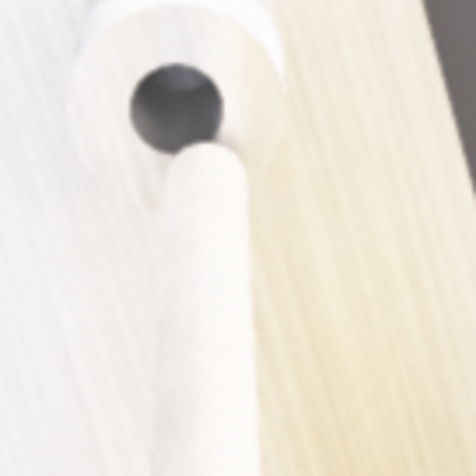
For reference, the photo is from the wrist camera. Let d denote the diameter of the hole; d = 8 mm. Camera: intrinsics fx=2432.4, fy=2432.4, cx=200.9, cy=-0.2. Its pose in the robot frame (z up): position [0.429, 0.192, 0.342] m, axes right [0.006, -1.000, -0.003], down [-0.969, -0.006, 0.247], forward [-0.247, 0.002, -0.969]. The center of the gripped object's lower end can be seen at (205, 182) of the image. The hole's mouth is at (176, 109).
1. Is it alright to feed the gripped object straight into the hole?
No. Shift the gripped object 2.6 mm left and 5.5 mm toward the camera. Then guide it straight in.
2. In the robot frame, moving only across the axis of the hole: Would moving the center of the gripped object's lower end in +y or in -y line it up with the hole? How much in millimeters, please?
+y, 2.5 mm
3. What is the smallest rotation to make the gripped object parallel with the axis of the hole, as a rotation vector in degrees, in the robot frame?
[0, 0, 0]
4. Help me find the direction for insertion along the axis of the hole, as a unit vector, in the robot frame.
[0.00, 0.00, -1.00]
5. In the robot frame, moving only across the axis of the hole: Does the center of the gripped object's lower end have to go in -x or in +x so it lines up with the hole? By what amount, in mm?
+x, 5.6 mm
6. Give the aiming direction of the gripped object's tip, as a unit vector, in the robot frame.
[0.00, 0.00, -1.00]
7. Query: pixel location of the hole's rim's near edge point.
(177, 63)
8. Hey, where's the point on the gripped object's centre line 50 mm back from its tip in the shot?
(205, 436)
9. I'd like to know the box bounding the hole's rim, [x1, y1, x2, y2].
[129, 63, 224, 154]
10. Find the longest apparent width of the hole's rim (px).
96 px
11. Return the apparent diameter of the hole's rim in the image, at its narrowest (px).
91 px
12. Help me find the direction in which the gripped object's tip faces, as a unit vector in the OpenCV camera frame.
[0.00, -0.25, 0.97]
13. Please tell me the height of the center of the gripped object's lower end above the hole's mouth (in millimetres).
2.2 mm
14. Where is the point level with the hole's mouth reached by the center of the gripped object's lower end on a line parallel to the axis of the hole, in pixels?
(205, 173)
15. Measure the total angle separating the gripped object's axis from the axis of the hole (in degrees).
0.0 degrees
